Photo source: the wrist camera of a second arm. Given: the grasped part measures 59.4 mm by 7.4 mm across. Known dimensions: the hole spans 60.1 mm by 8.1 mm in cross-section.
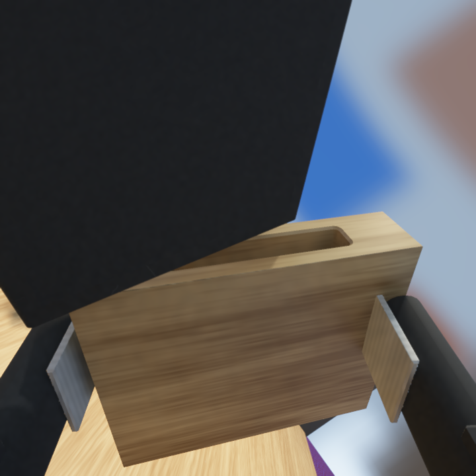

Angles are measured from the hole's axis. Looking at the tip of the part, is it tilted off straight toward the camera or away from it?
Away

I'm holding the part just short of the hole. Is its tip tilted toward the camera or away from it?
Away from the camera.

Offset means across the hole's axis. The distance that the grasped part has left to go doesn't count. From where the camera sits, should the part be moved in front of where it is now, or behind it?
behind

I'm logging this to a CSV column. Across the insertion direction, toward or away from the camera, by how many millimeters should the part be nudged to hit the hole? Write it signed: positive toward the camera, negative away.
-6.5

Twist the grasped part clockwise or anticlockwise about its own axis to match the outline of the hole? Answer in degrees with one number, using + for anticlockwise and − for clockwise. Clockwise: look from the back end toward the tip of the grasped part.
-19.2

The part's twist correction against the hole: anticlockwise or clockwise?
The twist correction is clockwise.
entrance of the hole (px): x=228, y=250
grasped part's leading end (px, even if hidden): x=176, y=254
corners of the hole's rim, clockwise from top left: x=95, y=258, x=337, y=226, x=352, y=243, x=92, y=280
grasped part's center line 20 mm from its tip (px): x=171, y=178
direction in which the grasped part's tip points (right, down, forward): [-0.07, 0.69, 0.72]
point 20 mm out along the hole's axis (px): x=227, y=171
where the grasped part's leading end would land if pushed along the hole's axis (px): x=178, y=271
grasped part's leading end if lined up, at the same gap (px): x=227, y=234
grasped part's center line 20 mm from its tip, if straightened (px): x=166, y=165
